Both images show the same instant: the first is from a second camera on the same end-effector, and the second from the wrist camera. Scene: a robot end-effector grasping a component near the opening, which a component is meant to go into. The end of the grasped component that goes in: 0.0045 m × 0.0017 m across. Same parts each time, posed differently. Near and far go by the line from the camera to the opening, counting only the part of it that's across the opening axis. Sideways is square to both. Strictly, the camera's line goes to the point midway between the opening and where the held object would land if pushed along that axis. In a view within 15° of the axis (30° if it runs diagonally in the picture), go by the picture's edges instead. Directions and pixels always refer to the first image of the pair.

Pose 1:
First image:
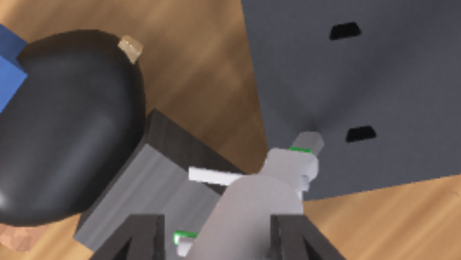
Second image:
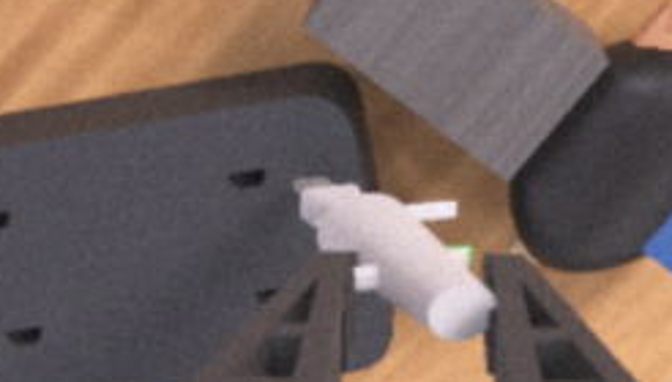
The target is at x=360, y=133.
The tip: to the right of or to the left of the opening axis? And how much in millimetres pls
7.0 mm left
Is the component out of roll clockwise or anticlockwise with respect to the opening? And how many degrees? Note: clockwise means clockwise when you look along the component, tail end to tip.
11° clockwise
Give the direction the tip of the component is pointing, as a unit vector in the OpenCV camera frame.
[0.33, -0.39, 0.86]
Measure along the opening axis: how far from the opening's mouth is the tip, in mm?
0.7 mm

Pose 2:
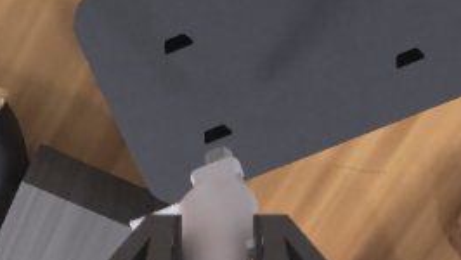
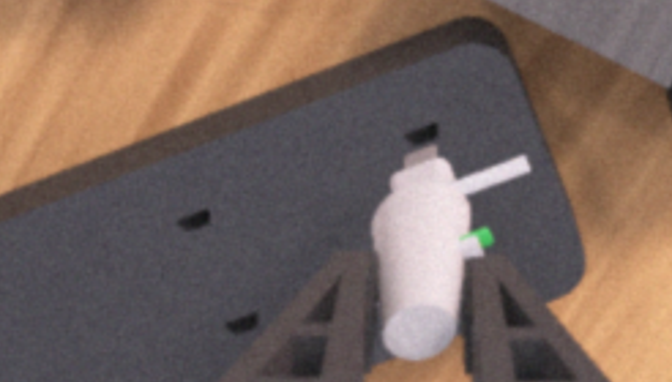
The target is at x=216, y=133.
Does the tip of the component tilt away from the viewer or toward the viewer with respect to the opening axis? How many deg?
0°
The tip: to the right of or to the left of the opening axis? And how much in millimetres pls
0.0 mm
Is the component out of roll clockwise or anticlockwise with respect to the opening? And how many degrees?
0°
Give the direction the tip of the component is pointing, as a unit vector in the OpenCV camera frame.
[-0.02, -0.33, 0.94]
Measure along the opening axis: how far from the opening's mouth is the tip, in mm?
8.5 mm

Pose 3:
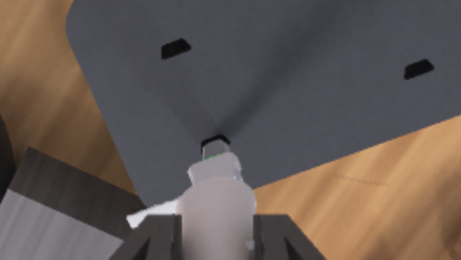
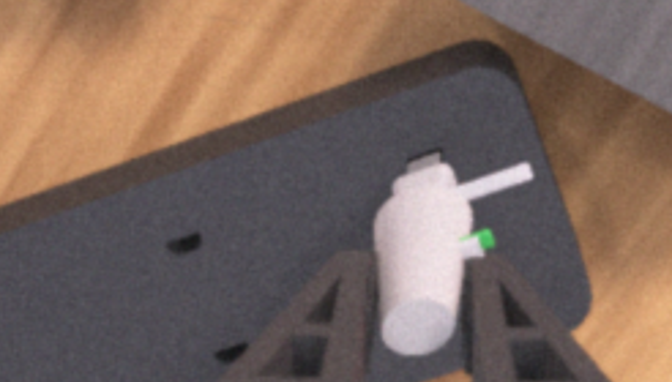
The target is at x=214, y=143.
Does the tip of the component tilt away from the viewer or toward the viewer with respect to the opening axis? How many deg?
0°
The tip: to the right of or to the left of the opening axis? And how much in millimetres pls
0.0 mm
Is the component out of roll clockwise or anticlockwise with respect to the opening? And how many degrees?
0°
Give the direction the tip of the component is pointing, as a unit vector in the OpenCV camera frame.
[-0.03, -0.36, 0.93]
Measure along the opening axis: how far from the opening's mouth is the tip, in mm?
0.2 mm

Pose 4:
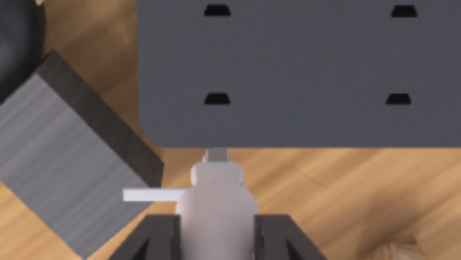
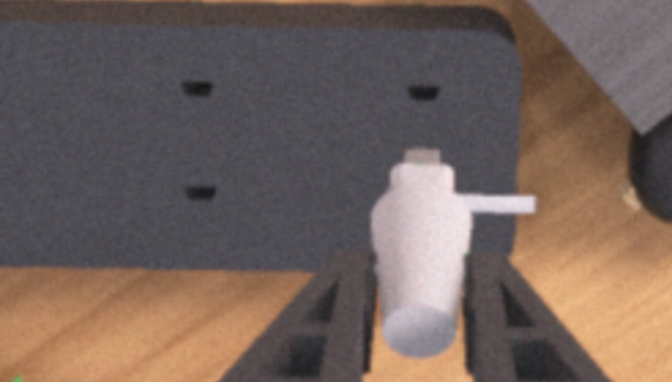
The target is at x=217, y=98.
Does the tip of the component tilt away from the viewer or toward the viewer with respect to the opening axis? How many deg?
0°
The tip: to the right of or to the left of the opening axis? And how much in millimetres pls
0.0 mm
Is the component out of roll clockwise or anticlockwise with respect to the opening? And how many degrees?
0°
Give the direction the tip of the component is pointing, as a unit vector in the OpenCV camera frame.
[-0.02, -0.33, 0.94]
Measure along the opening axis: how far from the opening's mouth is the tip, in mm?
29.9 mm

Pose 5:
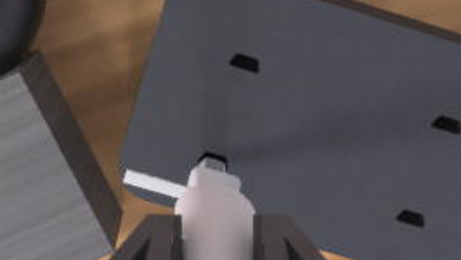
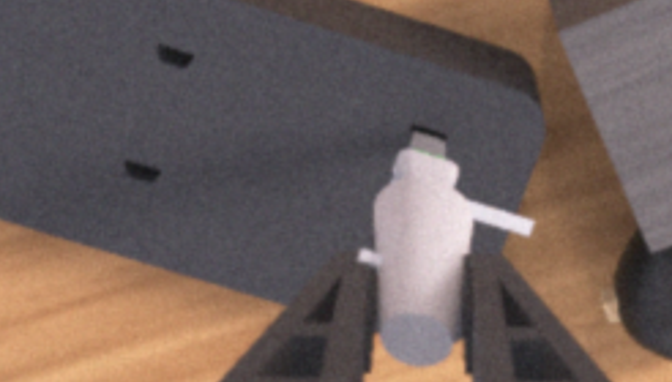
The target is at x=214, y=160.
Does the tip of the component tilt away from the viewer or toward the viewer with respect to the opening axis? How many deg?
0°
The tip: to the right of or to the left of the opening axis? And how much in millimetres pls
0.1 mm left
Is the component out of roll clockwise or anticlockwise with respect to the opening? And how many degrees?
0°
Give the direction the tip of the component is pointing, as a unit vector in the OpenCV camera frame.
[-0.04, -0.28, 0.96]
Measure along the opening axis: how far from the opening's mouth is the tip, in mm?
1.0 mm
